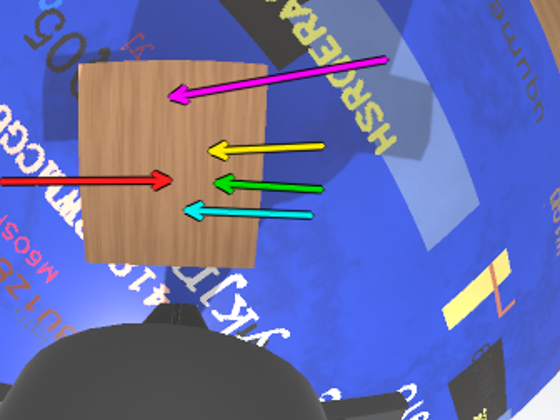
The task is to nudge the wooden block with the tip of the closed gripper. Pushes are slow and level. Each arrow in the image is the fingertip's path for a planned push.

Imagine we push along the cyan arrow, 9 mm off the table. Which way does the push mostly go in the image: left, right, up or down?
left

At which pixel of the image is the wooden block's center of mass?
(174, 158)

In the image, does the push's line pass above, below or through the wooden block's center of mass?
Below it

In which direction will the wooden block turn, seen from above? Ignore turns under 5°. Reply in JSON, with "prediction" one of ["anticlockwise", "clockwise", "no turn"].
{"prediction": "clockwise"}
